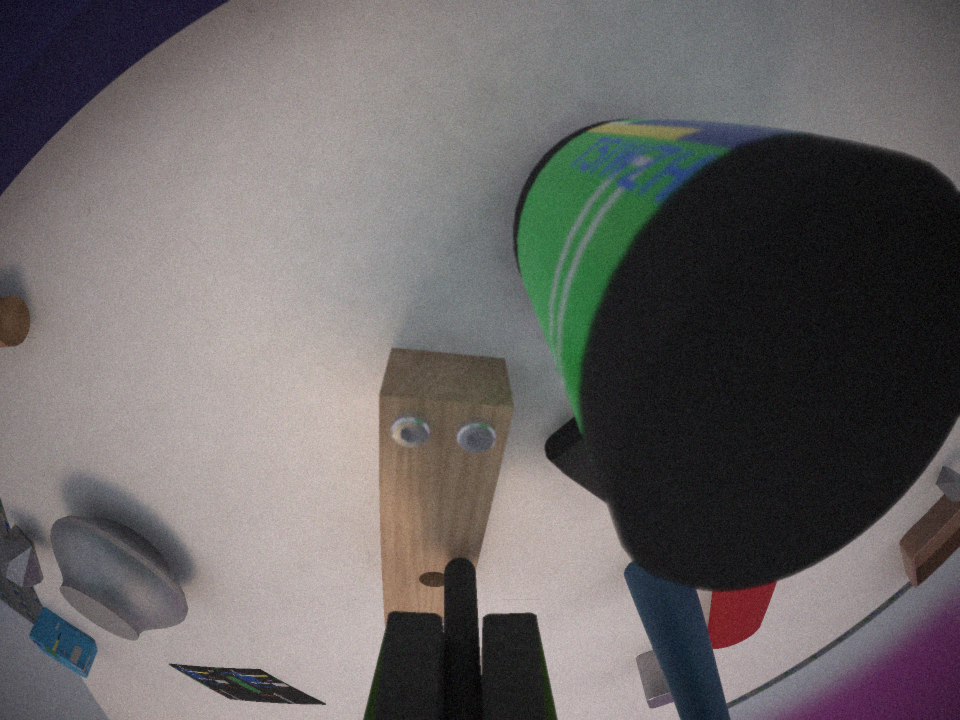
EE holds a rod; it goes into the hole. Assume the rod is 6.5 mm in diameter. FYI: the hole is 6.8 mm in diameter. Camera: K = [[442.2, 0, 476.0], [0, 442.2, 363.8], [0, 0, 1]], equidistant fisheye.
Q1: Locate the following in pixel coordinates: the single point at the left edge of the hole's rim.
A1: [419, 579]
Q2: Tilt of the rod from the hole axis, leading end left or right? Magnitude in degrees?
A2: 0°
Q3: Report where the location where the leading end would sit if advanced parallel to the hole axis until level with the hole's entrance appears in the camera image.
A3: [459, 559]
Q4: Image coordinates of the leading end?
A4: [459, 560]
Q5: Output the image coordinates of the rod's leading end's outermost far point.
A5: [459, 564]
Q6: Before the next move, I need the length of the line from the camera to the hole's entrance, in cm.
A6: 10.3 cm
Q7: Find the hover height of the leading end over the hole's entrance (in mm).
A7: 0 mm
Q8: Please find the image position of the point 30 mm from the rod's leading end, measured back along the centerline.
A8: [463, 694]
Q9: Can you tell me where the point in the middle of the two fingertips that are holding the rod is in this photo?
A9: [463, 637]
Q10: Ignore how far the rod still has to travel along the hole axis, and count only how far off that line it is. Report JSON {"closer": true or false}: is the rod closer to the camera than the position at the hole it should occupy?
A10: {"closer": true}
